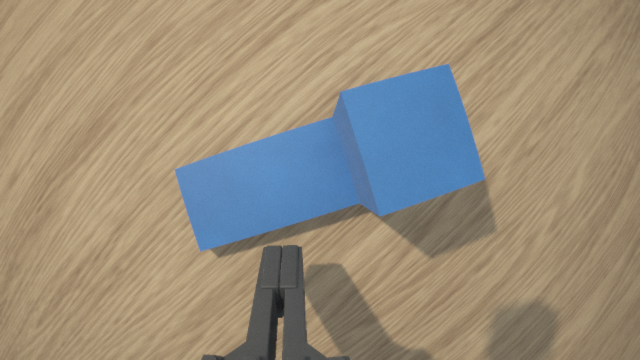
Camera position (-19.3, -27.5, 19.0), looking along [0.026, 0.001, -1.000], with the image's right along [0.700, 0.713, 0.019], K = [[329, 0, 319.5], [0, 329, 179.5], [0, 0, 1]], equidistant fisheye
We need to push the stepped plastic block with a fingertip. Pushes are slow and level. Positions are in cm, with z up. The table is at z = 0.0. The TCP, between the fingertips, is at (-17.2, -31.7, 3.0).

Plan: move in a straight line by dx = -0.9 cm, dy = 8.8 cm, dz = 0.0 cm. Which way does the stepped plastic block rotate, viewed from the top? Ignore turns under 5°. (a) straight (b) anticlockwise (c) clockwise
b

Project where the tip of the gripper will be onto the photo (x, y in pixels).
(396, 127)

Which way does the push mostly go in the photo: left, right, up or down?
up
